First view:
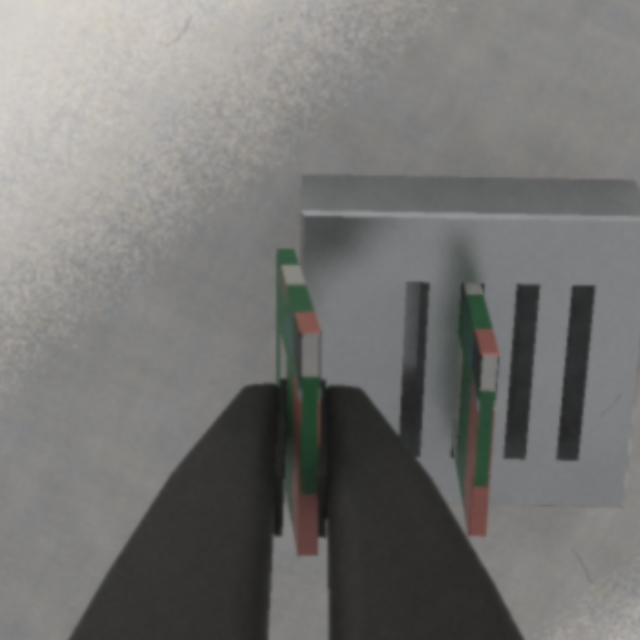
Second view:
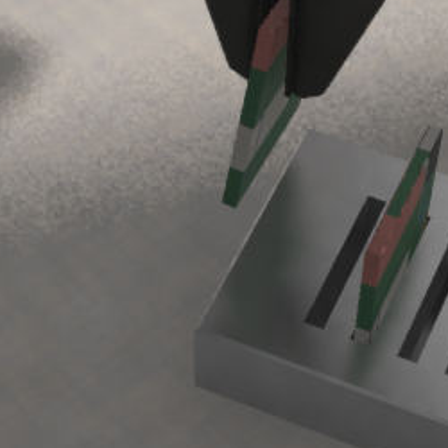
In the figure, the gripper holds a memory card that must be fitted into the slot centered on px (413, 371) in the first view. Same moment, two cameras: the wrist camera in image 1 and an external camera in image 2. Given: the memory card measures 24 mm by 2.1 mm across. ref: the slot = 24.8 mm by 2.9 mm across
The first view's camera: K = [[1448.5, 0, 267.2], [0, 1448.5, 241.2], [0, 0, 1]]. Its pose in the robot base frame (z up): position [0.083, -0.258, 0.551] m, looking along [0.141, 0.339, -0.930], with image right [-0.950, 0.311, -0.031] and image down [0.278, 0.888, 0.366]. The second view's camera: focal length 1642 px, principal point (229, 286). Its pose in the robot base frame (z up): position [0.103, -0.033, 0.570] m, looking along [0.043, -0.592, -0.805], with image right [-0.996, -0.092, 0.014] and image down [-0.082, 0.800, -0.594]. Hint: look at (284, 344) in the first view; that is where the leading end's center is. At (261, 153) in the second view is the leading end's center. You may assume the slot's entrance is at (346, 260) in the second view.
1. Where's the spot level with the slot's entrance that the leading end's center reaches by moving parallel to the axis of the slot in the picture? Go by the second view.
(259, 188)
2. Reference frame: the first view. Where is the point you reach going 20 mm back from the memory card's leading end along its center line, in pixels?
(298, 403)
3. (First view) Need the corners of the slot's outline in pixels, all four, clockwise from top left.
(406, 281), (429, 282), (420, 457), (398, 456)
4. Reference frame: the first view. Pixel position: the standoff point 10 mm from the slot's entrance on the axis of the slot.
(418, 408)
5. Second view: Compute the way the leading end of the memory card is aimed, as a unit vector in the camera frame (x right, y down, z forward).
[-0.15, 0.64, 0.75]
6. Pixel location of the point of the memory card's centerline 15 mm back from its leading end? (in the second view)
(279, 76)
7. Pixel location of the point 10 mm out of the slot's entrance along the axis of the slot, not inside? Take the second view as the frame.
(351, 215)
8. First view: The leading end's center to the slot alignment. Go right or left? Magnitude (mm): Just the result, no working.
15.8 mm right
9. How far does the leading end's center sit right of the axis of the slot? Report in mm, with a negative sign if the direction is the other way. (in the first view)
-15.8
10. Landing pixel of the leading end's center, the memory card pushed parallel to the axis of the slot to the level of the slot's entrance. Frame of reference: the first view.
(285, 318)
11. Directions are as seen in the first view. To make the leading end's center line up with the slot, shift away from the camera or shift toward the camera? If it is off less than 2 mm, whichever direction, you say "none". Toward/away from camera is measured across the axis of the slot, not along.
away
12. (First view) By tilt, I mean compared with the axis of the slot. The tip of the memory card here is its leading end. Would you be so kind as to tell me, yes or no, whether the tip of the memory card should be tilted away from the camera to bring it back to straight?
No
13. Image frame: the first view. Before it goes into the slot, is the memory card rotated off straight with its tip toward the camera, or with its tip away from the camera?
It's rotated with its tip away from the camera.
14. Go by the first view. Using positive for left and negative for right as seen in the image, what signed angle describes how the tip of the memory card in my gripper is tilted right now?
6°
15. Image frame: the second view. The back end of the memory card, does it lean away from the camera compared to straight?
Yes
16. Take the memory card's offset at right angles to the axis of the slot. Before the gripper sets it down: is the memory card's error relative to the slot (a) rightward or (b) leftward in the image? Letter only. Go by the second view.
b
